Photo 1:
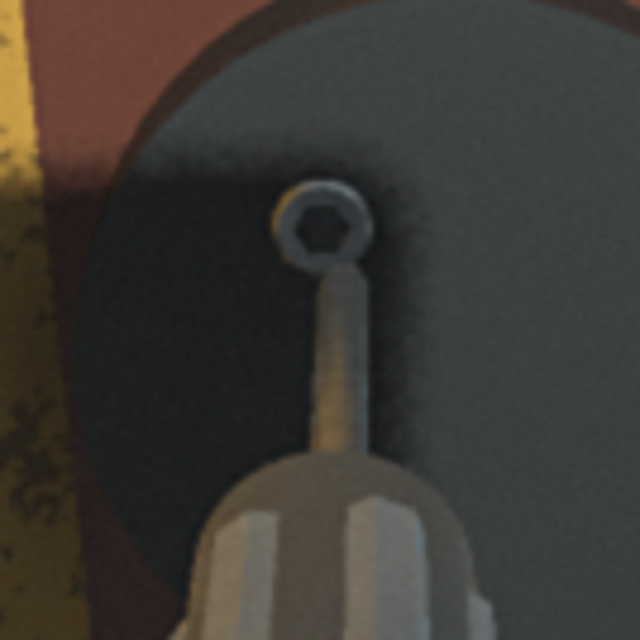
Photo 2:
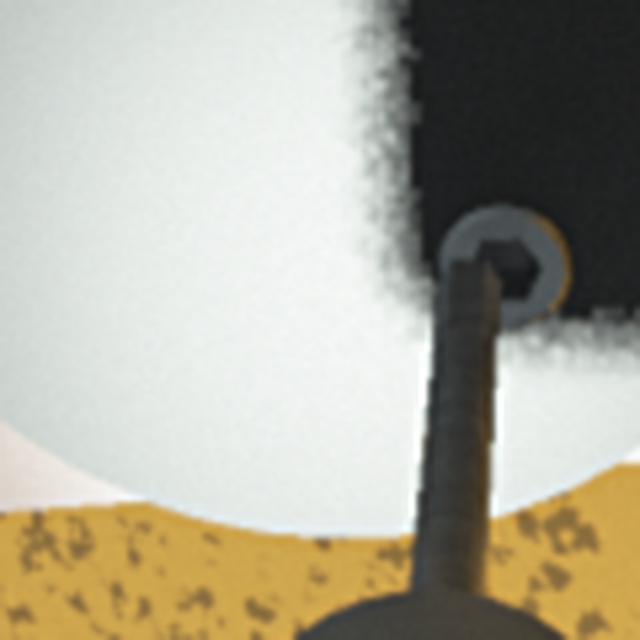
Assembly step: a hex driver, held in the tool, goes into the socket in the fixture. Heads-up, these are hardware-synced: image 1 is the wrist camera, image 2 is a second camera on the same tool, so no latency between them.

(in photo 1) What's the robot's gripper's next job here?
Roll the hex driver 5 degrees counterclockwise, as seen from its back end. Shift the hex driver 1.6 mm left and 2.0 mm to the near side. Then slide it straight in.
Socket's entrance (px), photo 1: (322, 229)
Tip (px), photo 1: (343, 283)
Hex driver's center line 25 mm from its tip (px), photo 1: (339, 419)
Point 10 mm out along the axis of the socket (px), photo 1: (321, 275)
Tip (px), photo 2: (470, 283)
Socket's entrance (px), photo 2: (504, 270)
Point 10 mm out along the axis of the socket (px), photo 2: (498, 346)
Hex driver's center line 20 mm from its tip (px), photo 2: (457, 449)
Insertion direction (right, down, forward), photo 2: [-0.01, -0.57, 0.82]
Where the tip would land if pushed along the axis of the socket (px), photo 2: (474, 238)
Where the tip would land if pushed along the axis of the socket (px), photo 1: (343, 254)
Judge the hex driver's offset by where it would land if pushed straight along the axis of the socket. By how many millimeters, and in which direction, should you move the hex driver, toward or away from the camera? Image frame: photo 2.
1.8 mm away from the camera
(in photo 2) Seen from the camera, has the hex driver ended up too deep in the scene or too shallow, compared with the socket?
Too shallow
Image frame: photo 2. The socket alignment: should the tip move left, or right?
Right
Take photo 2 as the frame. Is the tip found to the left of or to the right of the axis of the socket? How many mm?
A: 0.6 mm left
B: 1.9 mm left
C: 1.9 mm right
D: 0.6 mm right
B
